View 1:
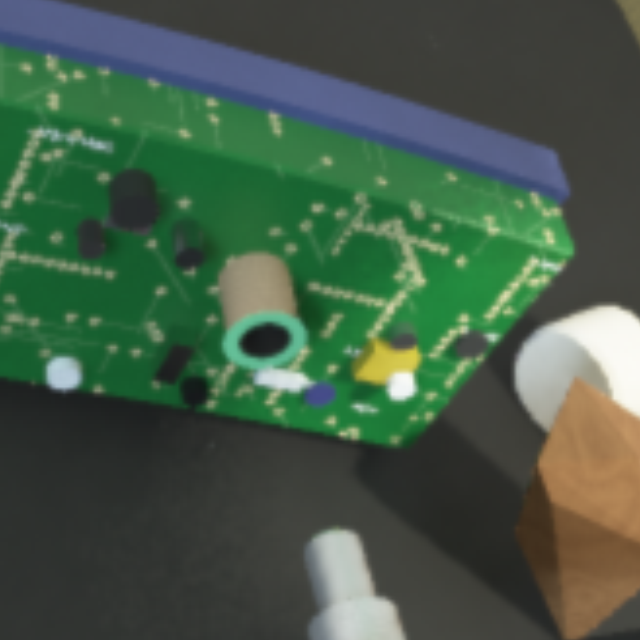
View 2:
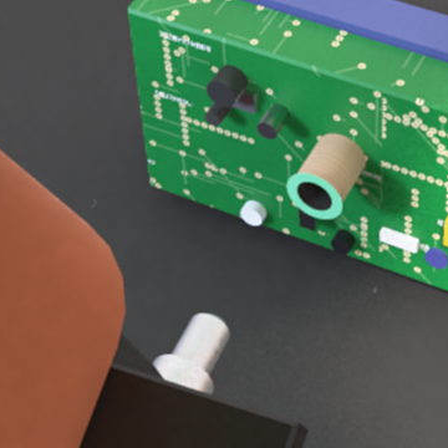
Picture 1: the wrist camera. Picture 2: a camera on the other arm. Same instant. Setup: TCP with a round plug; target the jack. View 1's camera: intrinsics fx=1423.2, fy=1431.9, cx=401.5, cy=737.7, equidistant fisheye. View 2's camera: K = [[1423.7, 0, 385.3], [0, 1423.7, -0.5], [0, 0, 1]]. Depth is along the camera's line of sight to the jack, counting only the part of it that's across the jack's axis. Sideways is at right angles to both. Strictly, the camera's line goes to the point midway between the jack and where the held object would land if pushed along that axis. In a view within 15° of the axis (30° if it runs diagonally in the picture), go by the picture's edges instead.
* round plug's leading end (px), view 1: [329, 540]
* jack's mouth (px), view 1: [264, 340]
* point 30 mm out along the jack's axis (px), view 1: [290, 481]
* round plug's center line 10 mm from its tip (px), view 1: [345, 598]
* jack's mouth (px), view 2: [314, 196]
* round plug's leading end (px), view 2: [213, 323]
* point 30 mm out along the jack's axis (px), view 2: [254, 290]
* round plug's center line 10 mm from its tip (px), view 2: [192, 361]
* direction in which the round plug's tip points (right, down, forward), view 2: [0.33, -0.59, 0.73]
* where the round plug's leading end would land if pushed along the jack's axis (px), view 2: [312, 171]
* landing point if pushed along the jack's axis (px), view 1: [284, 308]
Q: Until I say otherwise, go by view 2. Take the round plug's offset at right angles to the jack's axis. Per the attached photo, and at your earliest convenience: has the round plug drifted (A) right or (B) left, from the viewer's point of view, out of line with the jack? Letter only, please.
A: B
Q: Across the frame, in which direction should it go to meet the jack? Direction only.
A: right
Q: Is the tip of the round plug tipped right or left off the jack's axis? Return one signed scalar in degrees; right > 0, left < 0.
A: -3.7
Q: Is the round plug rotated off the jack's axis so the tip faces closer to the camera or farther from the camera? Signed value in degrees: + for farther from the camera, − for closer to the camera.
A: 2.0
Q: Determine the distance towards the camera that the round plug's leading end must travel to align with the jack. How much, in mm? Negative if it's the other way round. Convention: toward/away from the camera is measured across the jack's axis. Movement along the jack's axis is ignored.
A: -7.5
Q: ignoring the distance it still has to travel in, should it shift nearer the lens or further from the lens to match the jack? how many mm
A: further from the lens, 7.5 mm
